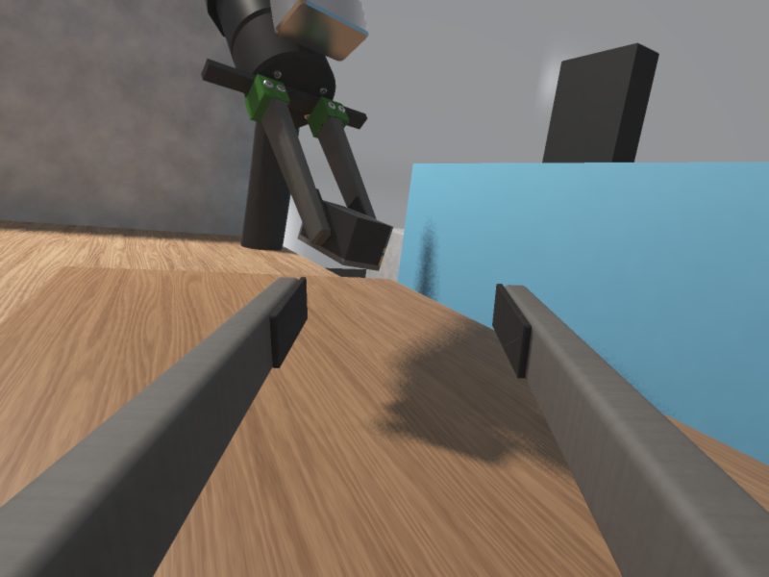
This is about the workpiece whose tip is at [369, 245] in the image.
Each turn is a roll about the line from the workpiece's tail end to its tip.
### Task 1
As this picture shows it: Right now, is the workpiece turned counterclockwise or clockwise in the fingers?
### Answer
clockwise

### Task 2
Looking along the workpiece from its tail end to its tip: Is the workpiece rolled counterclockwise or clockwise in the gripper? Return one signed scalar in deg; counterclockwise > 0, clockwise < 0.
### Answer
5

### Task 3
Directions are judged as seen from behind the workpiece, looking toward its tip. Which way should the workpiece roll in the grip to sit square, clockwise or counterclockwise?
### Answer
clockwise
